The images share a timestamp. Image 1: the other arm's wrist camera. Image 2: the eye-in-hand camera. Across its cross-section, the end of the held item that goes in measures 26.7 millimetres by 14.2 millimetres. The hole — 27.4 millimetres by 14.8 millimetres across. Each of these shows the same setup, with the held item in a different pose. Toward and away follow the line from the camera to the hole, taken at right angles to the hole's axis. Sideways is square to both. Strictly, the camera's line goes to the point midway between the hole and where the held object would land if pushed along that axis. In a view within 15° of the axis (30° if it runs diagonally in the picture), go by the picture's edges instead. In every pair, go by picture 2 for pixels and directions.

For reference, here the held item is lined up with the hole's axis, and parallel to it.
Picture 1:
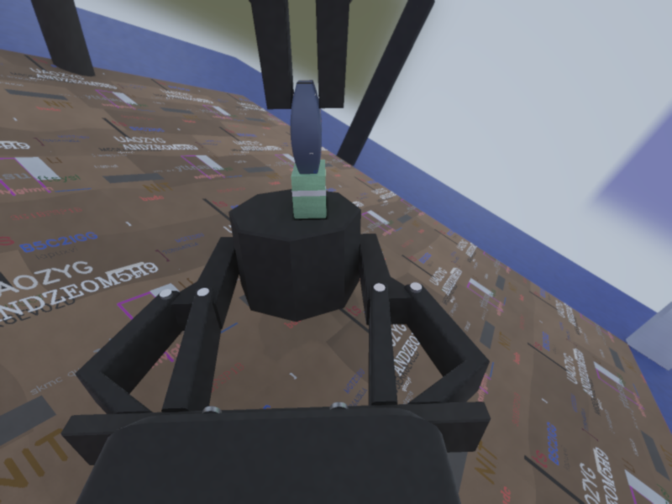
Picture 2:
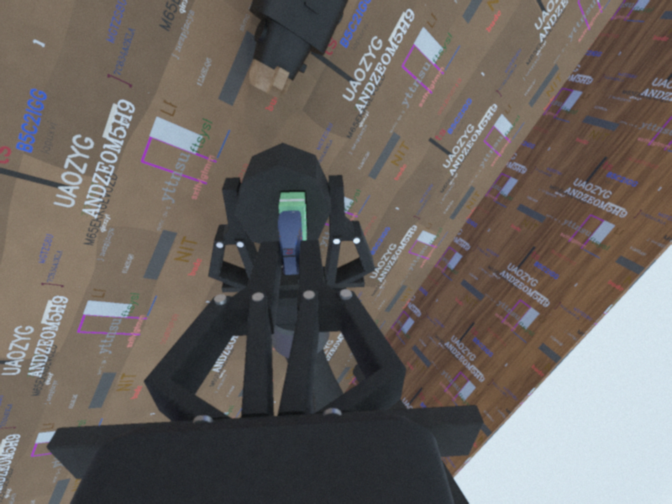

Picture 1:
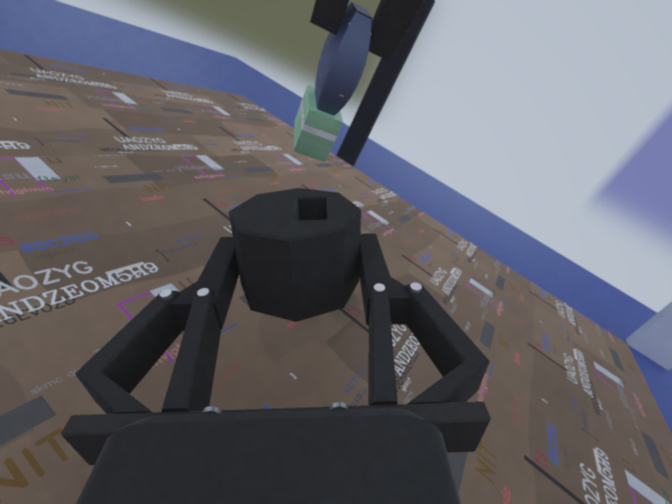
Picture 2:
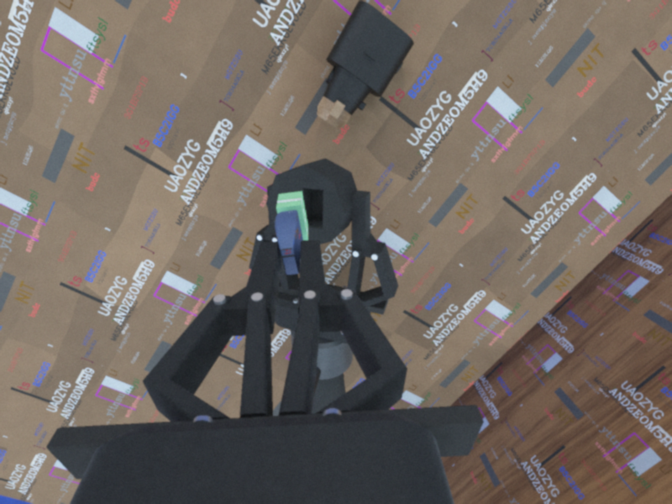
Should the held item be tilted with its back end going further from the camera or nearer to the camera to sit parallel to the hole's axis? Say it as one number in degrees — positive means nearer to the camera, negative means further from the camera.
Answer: -13.2
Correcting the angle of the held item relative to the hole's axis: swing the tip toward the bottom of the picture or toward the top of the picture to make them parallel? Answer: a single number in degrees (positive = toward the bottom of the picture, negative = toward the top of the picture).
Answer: 23.9
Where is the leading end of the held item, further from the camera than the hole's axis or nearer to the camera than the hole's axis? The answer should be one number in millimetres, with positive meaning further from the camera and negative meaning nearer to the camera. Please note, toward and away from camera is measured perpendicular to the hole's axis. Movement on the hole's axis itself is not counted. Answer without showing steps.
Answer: -3
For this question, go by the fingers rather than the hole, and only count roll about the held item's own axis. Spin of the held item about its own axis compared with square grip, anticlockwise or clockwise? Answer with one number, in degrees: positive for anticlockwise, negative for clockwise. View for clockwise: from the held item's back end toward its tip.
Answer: 6.2

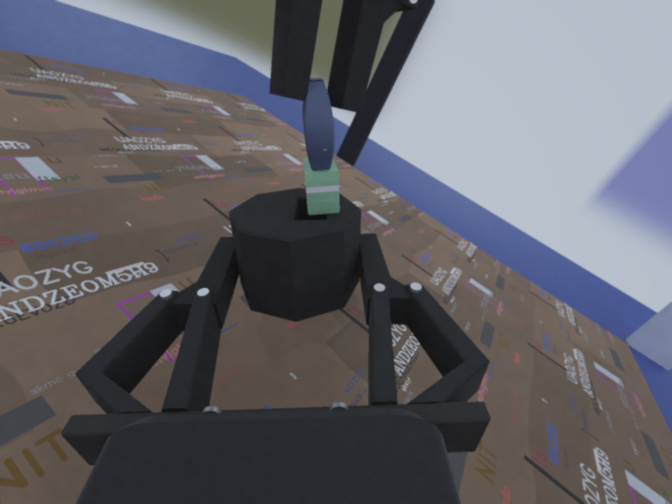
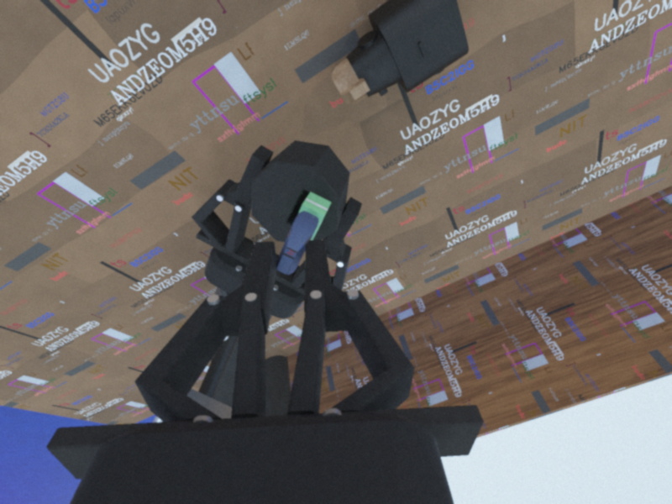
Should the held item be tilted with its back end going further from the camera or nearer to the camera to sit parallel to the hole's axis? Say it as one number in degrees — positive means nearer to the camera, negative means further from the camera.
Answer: -0.1
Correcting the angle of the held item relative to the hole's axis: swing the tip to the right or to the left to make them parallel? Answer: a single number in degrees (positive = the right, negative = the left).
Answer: -1.5
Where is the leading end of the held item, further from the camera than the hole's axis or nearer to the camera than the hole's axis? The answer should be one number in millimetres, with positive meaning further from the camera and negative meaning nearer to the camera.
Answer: -3
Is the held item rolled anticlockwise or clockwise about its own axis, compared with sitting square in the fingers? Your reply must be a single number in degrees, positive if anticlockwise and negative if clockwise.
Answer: -24.2

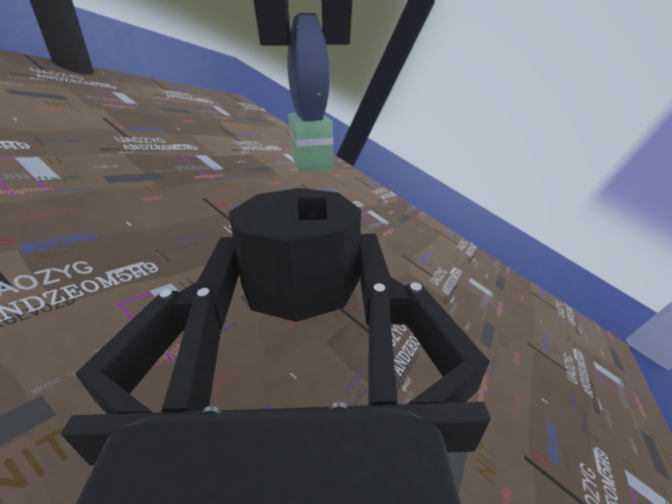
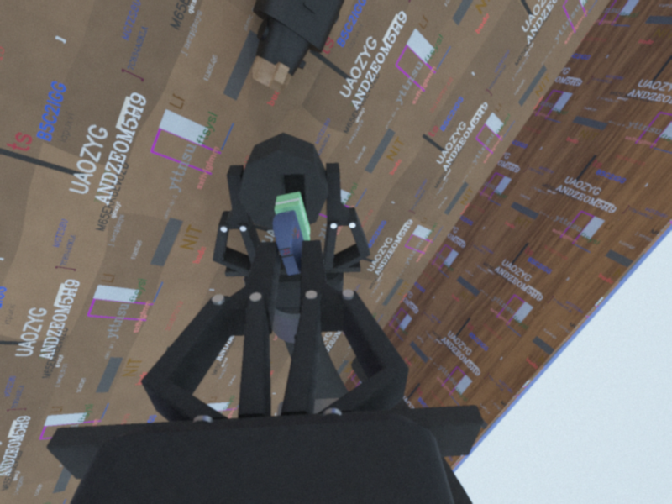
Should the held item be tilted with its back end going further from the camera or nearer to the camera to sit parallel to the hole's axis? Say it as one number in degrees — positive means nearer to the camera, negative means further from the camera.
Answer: 0.0
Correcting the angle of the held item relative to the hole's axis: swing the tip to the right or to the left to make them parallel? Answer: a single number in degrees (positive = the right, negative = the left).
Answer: 0.0
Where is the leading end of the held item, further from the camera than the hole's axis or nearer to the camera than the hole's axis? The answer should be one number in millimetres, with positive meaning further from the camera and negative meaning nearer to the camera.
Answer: 2
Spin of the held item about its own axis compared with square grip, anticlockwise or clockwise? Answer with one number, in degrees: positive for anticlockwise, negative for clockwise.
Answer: 11.1

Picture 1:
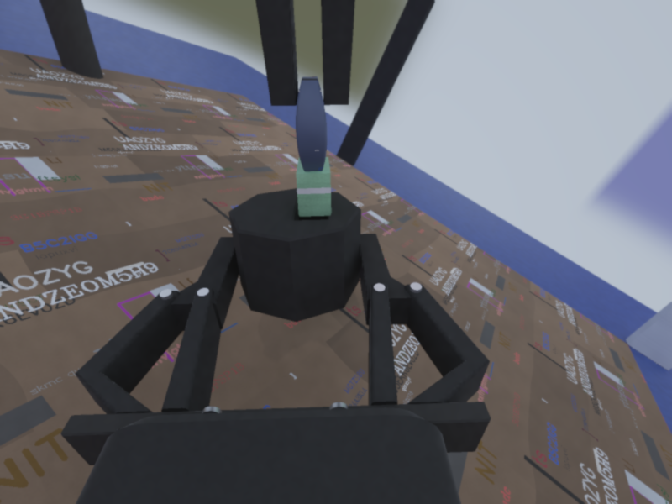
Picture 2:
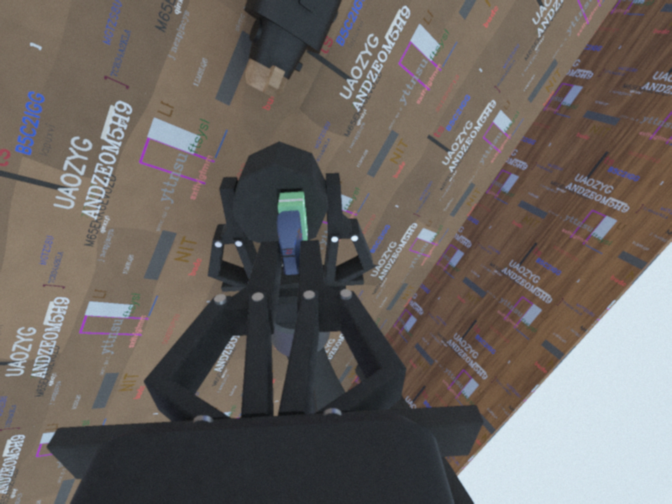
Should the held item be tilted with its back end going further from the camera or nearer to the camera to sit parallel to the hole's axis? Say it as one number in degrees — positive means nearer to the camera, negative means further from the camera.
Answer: 0.0
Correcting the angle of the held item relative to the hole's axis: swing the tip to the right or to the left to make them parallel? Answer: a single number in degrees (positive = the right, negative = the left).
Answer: 0.0
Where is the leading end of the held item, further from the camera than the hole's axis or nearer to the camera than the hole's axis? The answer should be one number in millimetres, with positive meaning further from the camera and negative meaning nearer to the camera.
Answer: 0
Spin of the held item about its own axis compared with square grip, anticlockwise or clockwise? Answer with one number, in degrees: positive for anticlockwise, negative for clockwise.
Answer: 2.2

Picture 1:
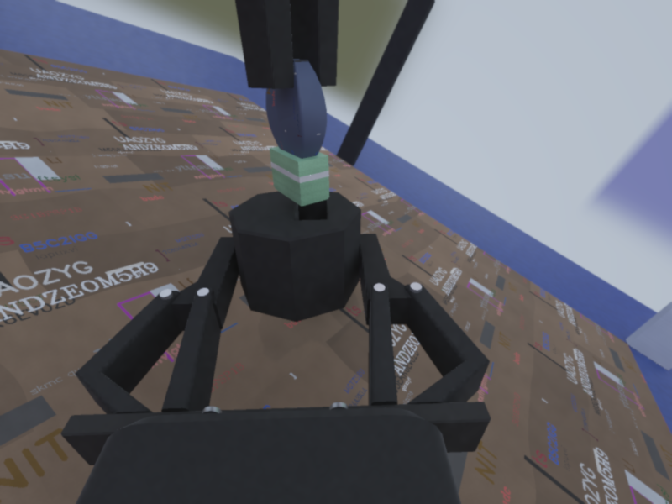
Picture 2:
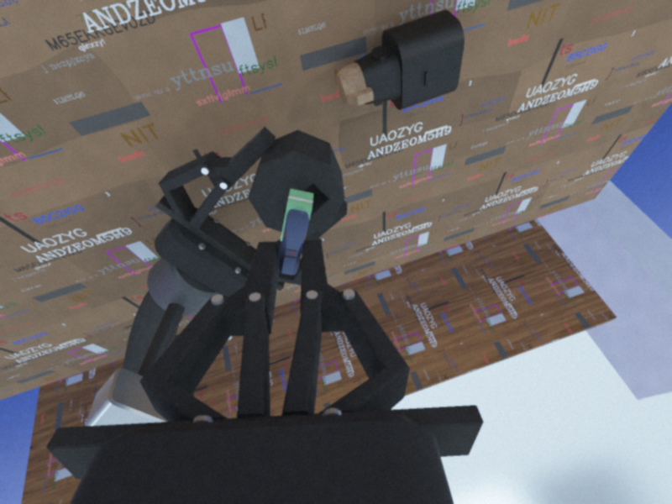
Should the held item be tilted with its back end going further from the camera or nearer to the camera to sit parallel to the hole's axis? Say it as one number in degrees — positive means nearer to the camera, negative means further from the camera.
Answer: 1.3
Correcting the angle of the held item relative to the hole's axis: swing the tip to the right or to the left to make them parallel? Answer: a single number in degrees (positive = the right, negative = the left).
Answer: -1.5
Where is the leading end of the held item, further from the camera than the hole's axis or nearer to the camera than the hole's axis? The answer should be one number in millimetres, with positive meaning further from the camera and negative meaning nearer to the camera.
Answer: -1
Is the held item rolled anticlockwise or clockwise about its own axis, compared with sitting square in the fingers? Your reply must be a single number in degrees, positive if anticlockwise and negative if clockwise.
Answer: -13.7
